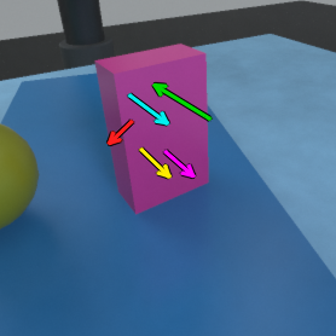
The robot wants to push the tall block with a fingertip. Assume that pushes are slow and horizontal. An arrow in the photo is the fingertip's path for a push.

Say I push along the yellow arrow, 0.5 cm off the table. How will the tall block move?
It slides, and turns clockwise by about 15° (seen from above).
